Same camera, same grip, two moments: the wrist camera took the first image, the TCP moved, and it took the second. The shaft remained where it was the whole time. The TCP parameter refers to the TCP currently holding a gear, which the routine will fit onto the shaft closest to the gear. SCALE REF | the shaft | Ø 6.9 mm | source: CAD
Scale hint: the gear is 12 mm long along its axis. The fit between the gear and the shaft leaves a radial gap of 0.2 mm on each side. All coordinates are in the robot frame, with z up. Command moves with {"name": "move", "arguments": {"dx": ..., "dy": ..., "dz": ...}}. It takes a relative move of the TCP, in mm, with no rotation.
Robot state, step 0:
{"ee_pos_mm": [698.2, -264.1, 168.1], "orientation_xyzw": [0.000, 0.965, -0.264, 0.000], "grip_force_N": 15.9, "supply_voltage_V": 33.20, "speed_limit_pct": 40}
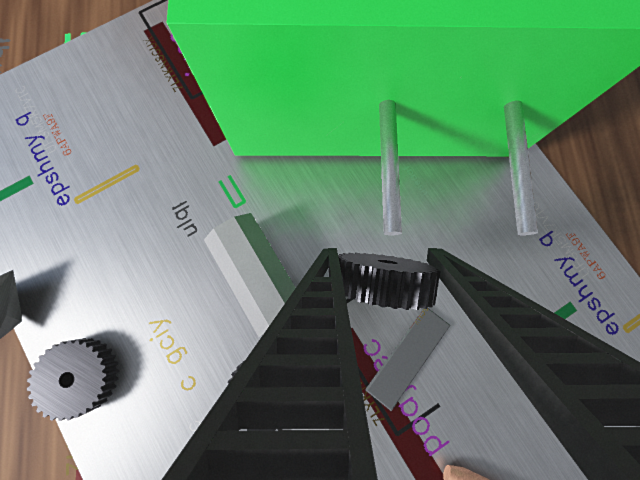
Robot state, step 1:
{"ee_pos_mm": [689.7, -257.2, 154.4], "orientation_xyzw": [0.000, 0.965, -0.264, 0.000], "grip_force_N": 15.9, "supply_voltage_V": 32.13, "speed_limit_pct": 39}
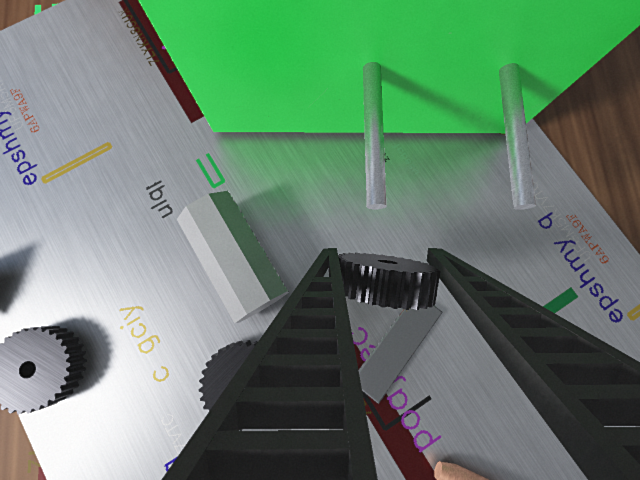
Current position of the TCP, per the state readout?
[689.7, -257.2, 154.4]
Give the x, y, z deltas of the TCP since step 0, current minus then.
[-8.5, 6.9, -13.7]
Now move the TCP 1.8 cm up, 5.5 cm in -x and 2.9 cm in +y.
{"name": "move", "arguments": {"dx": -55.0, "dy": 29.0, "dz": 18.0}}
